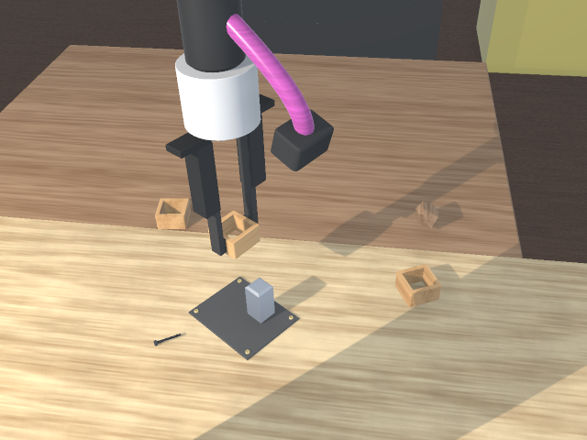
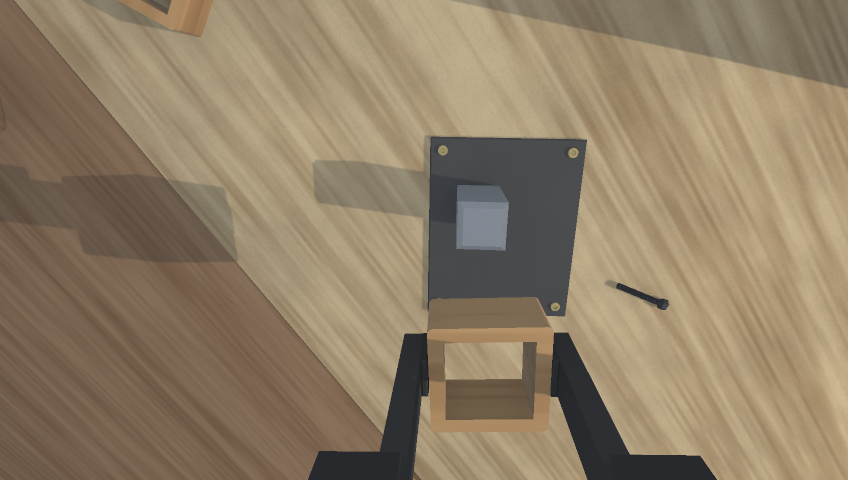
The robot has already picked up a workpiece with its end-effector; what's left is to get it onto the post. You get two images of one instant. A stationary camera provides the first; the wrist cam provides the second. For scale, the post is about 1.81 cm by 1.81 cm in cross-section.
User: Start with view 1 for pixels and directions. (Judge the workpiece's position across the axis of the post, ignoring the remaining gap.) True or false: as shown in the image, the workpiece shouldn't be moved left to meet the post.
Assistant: True
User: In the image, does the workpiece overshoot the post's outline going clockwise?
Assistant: No.
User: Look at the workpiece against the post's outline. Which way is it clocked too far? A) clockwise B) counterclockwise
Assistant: B
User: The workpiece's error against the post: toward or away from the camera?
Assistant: Away
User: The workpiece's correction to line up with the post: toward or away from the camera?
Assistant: Toward
